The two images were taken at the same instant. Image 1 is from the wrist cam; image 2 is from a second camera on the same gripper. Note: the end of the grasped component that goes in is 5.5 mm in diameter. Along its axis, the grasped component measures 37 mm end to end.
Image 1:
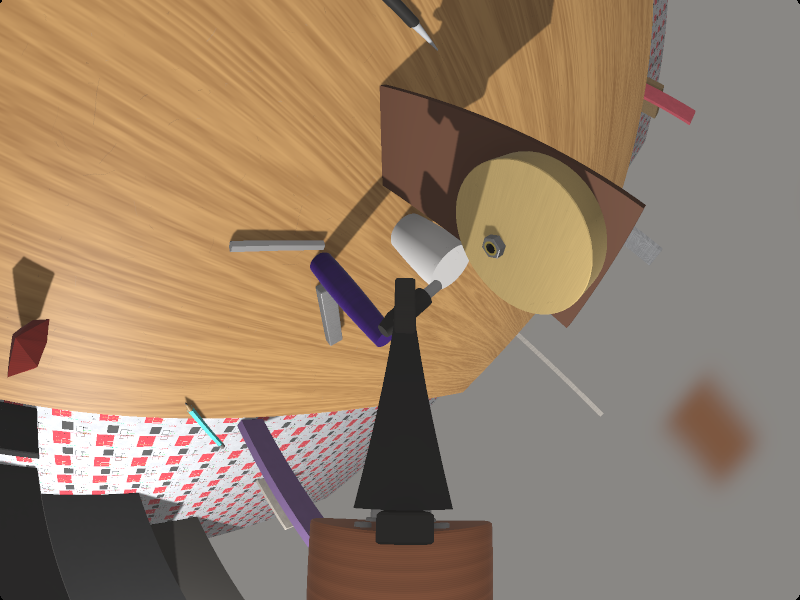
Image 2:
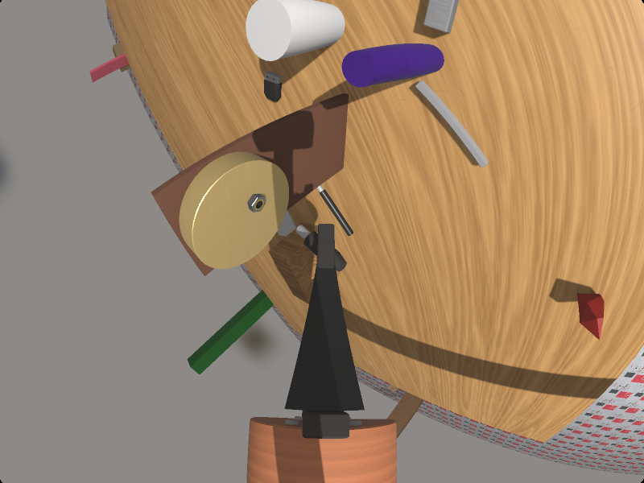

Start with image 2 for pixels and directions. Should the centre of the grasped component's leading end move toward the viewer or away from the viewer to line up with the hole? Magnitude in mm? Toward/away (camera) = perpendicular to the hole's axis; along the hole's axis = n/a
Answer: away, 2.4 mm
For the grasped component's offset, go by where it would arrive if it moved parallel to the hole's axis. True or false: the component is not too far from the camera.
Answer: True
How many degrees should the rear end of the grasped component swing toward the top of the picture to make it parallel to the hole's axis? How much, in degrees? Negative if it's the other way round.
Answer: 6
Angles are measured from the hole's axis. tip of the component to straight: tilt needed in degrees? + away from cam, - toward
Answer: -5°
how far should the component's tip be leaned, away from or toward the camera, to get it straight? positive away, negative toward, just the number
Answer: -5°
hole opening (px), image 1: (490, 248)
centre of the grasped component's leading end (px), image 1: (438, 283)
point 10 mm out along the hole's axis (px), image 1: (478, 256)
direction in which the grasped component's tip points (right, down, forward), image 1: [0.70, -0.57, 0.43]
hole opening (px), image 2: (259, 204)
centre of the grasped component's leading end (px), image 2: (298, 228)
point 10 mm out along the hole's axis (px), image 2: (268, 211)
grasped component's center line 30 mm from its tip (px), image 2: (333, 258)
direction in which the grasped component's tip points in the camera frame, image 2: [-0.67, -0.58, 0.46]
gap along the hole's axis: 37.6 mm
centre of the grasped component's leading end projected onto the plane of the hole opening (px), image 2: (258, 201)
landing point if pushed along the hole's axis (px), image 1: (488, 252)
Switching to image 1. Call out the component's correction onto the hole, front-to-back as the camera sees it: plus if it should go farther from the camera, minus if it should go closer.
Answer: -2.9 mm
